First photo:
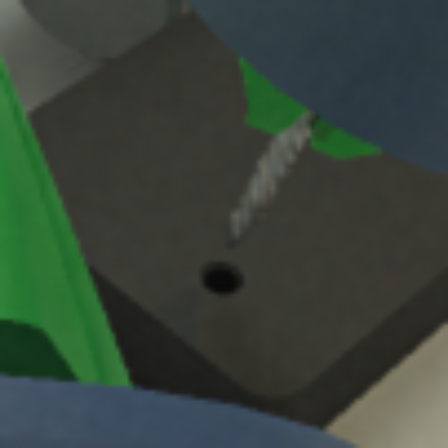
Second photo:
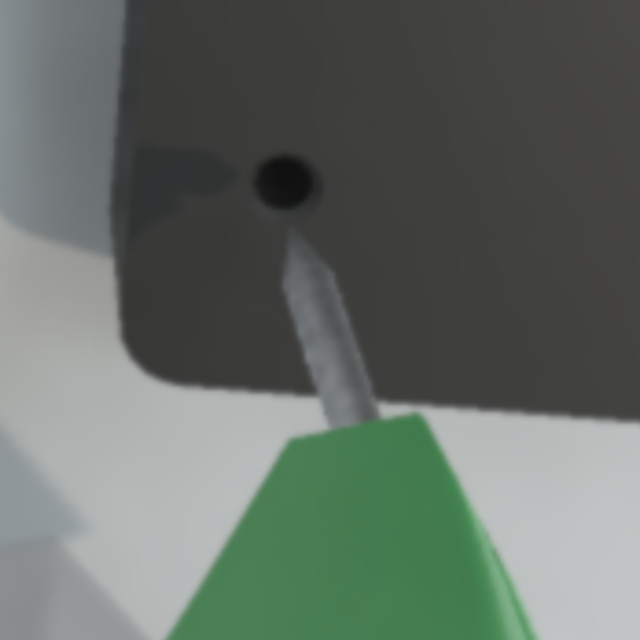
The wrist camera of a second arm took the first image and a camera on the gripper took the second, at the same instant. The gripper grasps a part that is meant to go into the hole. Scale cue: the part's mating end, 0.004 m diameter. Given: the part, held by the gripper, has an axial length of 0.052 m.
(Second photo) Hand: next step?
Swing the part's back end 4° left and 11° towards the camera, pivoting on its tip. Then push it straight in.
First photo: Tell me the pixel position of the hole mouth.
(221, 278)
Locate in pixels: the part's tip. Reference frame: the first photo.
(228, 248)
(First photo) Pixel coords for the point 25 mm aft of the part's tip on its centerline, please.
(295, 127)
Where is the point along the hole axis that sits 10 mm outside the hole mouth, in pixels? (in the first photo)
(231, 231)
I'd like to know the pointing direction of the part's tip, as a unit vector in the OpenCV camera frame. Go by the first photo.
[-0.26, 0.65, 0.71]
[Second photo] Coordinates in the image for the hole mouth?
(284, 188)
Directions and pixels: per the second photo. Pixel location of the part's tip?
(291, 231)
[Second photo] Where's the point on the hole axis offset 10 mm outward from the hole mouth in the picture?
(298, 251)
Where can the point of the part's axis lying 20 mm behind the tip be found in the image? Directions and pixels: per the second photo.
(350, 408)
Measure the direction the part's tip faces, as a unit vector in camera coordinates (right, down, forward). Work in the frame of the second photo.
[-0.29, -0.81, 0.51]
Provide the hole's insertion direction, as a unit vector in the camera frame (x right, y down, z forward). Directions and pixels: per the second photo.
[-0.21, -0.71, 0.67]
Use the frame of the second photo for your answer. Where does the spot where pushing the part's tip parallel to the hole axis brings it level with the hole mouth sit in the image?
(282, 190)
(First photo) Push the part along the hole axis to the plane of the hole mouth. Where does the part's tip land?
(221, 279)
